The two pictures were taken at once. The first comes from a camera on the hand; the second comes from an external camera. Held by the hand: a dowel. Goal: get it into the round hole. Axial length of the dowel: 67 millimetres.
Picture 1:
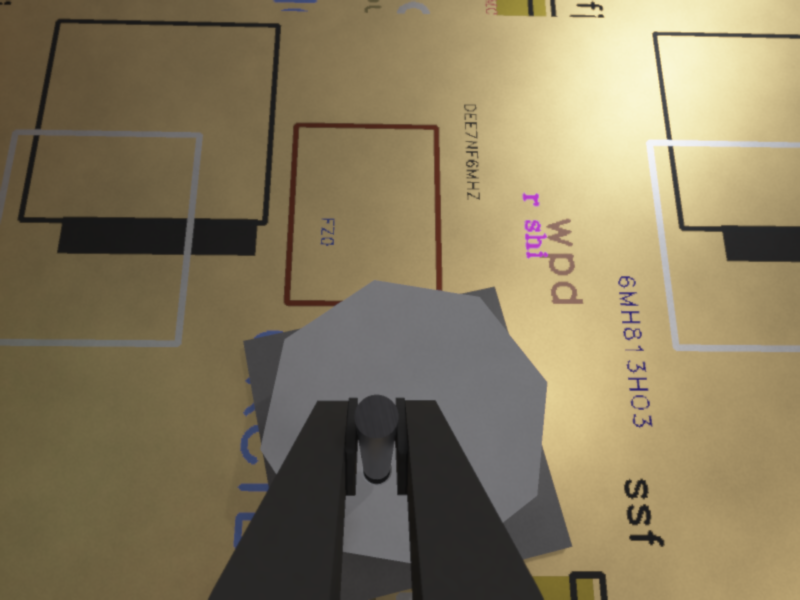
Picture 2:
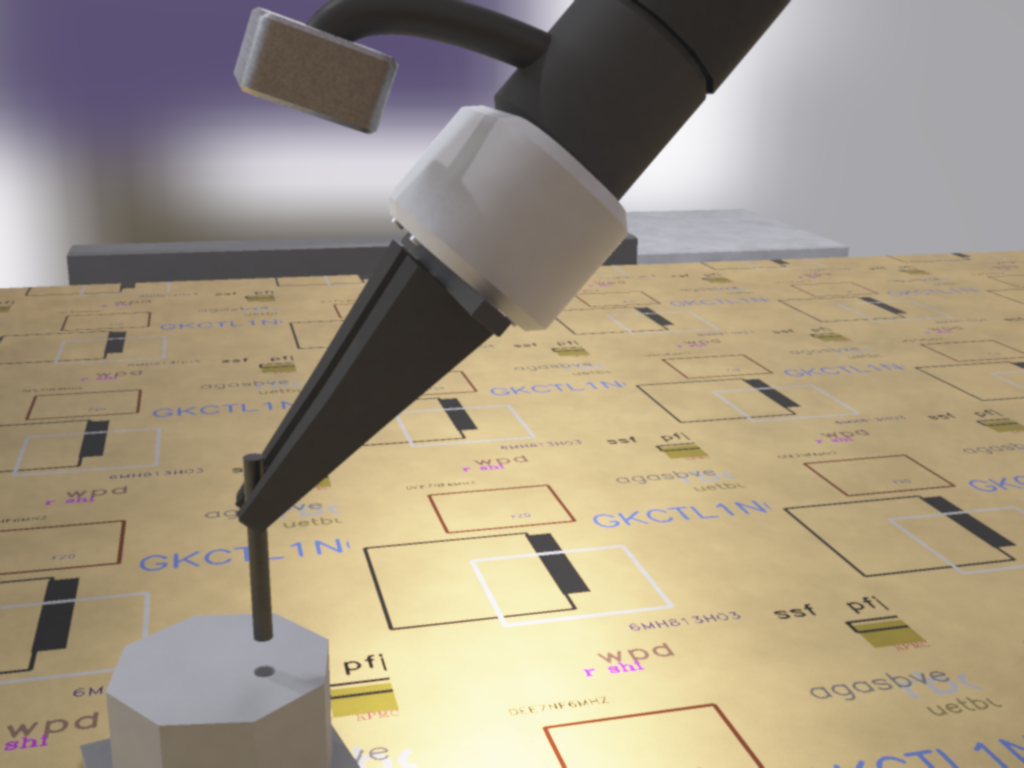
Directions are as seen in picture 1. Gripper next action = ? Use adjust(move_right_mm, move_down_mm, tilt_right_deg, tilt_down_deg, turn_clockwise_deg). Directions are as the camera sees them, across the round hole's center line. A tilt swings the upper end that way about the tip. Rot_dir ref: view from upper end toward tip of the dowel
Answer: adjust(0.0, -0.1, 0, 0, 0)
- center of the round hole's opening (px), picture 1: x=376, y=469
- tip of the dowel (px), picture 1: x=376, y=464
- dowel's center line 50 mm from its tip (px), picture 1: x=376, y=433
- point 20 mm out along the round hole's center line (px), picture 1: x=376, y=461
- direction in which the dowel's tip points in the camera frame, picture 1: [-0.03, 0.33, 0.94]
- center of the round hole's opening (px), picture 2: x=264, y=671
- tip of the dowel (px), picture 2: x=263, y=637
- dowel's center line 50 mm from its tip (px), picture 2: x=255, y=504
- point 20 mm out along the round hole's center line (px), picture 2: x=262, y=620
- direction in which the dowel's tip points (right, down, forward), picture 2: [-0.01, 0.95, 0.30]
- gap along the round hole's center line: 13 mm
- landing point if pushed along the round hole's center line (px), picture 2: x=265, y=671
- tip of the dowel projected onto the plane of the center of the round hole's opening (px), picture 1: x=376, y=470
